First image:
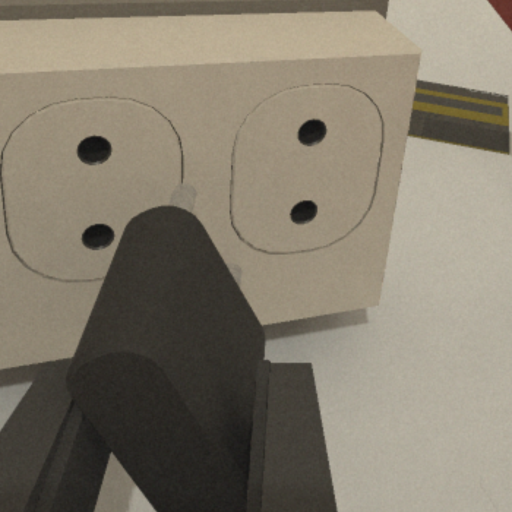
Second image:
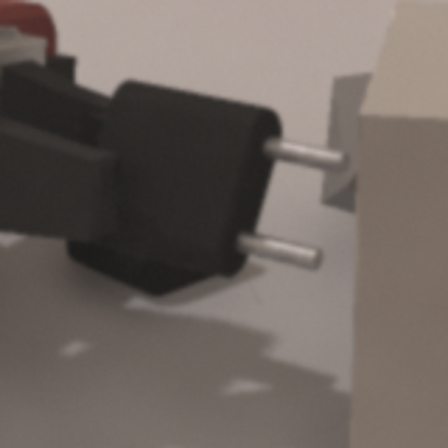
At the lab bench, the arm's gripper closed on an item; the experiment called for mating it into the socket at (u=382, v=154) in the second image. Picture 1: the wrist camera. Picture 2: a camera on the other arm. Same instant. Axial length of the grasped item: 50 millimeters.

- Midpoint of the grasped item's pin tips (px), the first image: (208, 232)
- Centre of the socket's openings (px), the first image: (96, 195)
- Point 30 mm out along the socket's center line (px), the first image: (112, 302)
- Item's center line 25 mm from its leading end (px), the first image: (190, 319)
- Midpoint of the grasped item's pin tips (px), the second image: (333, 211)
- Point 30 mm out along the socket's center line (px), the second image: (236, 146)
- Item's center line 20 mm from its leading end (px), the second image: (240, 190)
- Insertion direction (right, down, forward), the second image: [1.00, 0.05, -0.03]
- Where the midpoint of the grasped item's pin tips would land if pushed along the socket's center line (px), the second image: (374, 213)
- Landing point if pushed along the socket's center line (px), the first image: (200, 209)
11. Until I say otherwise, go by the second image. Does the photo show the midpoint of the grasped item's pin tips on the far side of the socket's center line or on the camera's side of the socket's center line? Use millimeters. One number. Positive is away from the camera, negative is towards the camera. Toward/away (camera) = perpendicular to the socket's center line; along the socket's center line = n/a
-16.7
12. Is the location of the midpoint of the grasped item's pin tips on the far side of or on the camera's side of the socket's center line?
Camera's side
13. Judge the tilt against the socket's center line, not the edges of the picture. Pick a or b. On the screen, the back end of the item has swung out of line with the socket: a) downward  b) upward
b
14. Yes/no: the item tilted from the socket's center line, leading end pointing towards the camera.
Yes
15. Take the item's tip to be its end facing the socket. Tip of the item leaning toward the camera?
Yes
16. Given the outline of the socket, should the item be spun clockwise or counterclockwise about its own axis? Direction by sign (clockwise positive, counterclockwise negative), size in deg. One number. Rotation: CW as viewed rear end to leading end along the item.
28.5
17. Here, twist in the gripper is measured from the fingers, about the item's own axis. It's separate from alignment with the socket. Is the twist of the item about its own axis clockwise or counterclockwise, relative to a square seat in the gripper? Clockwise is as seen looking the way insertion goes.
Counterclockwise
